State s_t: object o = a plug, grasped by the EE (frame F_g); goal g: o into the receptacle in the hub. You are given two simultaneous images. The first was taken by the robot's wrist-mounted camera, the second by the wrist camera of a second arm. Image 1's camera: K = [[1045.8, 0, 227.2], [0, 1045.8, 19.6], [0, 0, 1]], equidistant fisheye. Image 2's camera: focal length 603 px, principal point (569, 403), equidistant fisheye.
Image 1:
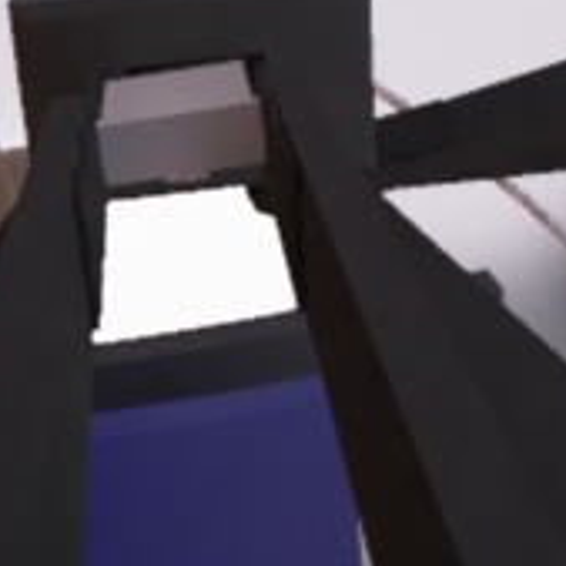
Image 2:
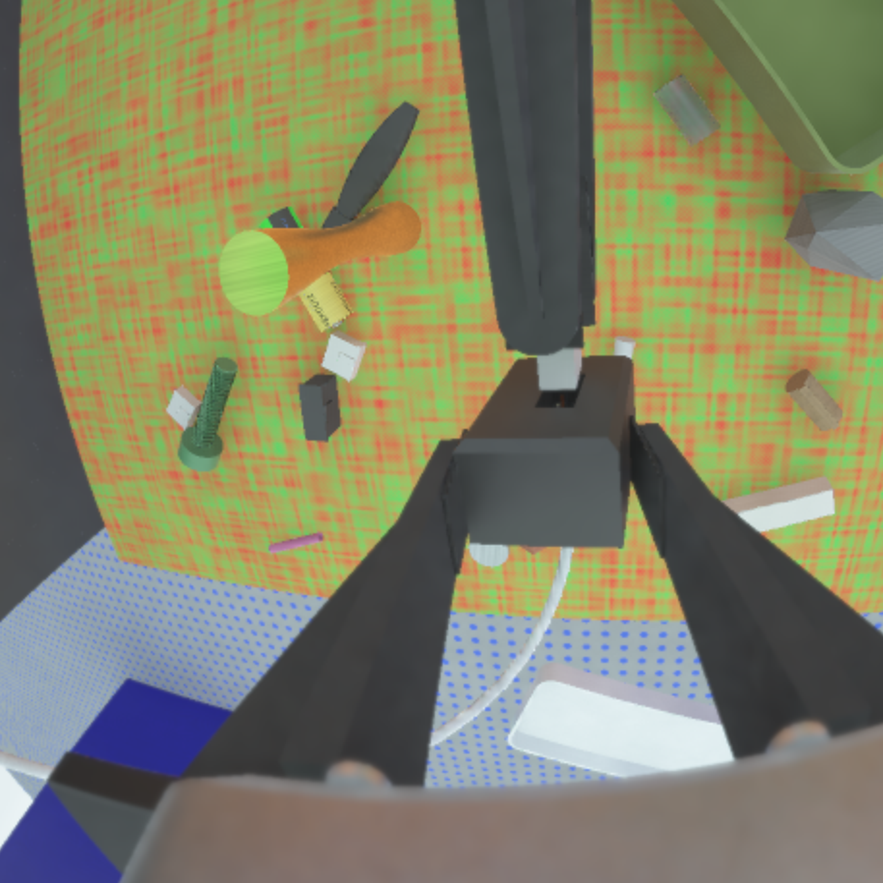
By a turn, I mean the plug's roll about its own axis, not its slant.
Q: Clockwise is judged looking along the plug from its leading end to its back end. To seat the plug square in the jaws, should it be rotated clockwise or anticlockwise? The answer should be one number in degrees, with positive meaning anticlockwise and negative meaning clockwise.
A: 4
